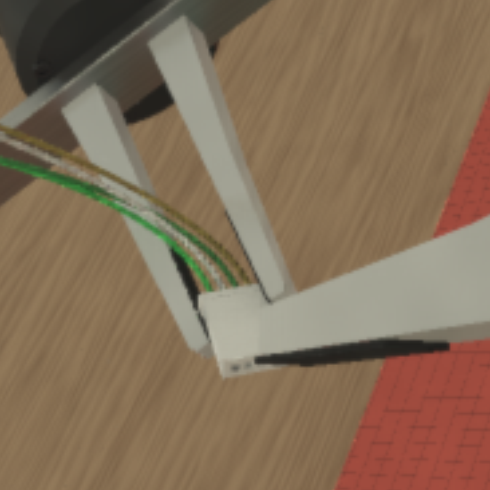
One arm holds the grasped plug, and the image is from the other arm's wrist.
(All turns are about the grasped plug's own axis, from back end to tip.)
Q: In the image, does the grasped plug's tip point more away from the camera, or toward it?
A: toward

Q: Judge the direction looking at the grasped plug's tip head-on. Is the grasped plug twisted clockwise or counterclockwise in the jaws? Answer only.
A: clockwise

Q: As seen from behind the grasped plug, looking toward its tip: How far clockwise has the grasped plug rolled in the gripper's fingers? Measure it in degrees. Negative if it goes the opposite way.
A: -32

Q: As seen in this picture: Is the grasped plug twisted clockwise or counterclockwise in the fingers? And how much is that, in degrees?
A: clockwise, 32°

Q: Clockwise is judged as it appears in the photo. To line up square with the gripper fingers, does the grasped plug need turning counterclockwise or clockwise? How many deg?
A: counterclockwise, 32°
